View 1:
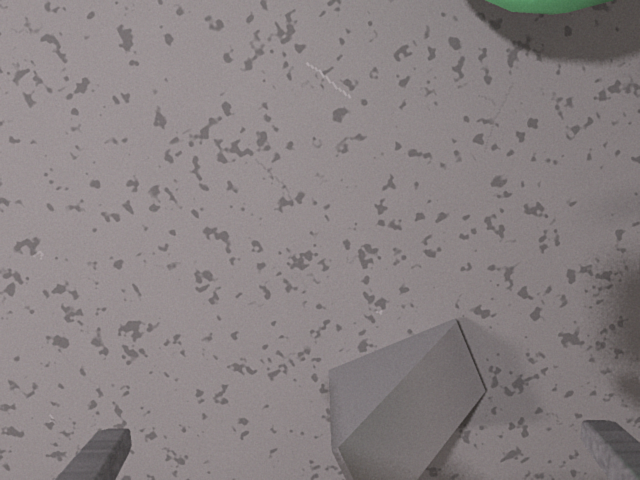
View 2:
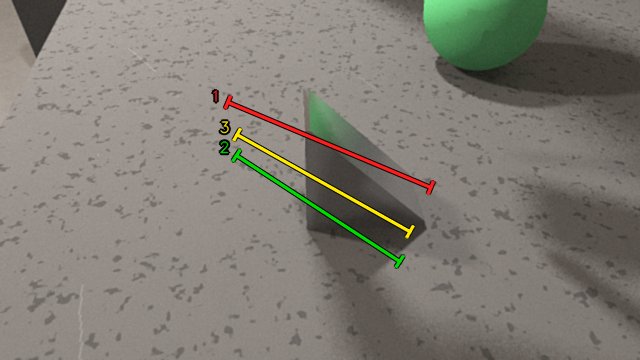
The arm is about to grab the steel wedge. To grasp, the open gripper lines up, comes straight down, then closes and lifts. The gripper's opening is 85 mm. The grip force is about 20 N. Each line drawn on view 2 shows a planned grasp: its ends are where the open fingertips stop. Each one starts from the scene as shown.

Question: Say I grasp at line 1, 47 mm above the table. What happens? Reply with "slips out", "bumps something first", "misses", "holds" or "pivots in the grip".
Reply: slips out

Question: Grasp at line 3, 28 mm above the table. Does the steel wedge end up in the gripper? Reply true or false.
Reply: false
